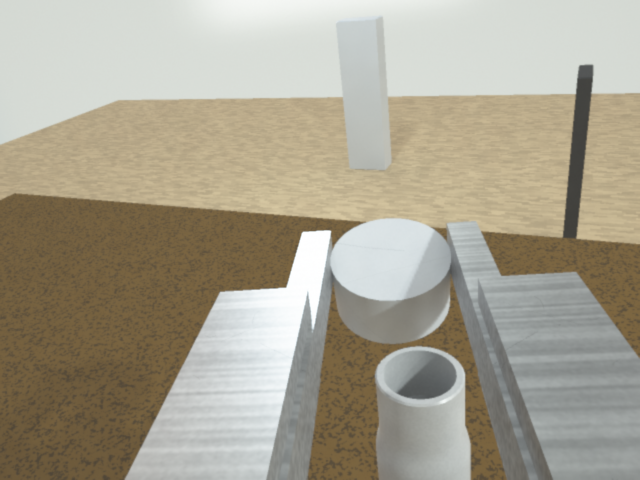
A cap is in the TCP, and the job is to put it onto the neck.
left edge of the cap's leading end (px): [337, 301]
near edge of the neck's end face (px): [421, 404]

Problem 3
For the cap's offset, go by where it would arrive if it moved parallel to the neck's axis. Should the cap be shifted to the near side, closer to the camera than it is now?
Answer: Yes
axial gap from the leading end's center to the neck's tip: 21.0 mm
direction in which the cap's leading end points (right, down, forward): [0.12, 0.75, 0.65]
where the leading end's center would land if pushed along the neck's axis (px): [396, 361]
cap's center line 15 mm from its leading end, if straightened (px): [389, 250]
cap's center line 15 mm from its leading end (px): [390, 259]

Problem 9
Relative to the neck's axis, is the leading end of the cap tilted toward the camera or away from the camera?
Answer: away
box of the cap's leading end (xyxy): [337, 261, 449, 344]
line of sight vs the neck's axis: 49°
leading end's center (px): [392, 300]

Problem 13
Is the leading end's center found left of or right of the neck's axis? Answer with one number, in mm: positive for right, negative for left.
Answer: -6.1

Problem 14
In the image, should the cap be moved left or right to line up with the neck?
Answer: Right
